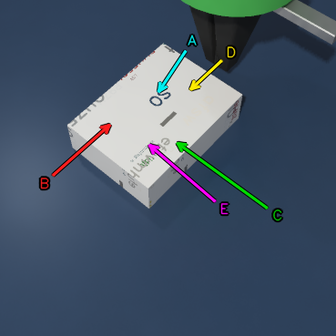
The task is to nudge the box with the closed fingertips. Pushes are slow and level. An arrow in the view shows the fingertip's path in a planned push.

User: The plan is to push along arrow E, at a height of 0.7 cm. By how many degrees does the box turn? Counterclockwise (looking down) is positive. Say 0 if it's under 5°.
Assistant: -15
